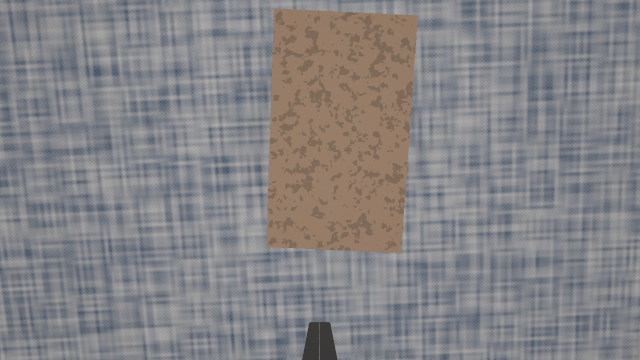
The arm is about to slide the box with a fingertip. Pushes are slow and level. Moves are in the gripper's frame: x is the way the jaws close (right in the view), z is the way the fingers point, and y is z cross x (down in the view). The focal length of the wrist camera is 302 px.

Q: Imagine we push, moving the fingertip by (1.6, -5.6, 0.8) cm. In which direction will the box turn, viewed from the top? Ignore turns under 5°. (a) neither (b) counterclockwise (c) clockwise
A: b

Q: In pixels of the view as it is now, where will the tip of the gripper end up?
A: (358, 194)

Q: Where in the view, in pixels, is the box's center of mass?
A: (333, 140)

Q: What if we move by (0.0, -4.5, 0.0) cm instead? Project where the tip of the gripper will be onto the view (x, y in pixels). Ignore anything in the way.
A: (319, 227)

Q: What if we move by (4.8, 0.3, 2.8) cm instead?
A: (411, 294)

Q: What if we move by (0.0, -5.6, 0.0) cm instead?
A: (319, 200)

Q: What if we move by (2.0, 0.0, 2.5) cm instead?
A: (358, 291)

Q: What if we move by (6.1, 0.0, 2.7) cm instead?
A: (437, 289)
